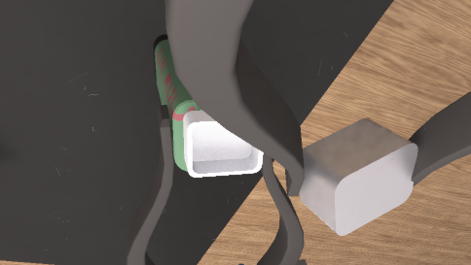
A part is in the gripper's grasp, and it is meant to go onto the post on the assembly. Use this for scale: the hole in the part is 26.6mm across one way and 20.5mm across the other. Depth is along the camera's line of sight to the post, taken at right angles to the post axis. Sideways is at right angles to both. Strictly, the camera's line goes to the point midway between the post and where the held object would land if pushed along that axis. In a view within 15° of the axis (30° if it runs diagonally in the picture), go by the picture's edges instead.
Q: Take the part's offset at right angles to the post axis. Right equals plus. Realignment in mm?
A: -27 mm
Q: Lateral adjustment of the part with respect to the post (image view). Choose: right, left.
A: Left
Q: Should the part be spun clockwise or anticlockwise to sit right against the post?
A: clockwise
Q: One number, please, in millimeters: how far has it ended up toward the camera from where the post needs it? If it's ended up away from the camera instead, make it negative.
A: -20 mm
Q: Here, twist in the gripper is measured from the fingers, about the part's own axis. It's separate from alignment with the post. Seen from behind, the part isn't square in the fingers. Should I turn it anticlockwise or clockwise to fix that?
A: clockwise
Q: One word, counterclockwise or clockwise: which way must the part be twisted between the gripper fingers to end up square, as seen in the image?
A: clockwise
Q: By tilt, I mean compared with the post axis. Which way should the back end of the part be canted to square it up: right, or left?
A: It should be canted left.
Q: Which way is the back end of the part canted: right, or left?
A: It's canted right.
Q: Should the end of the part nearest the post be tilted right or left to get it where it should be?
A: right
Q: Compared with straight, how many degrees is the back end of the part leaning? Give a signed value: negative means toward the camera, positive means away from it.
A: +9°
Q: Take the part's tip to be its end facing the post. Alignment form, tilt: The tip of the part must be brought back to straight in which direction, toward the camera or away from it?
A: The tip must be brought back 9° away from the camera.
